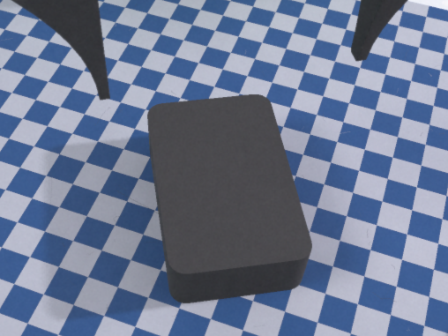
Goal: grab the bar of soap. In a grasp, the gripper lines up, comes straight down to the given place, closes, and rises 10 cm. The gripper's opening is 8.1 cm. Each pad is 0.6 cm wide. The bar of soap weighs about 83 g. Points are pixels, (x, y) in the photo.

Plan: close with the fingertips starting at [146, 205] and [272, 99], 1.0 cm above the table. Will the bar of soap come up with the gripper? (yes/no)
no
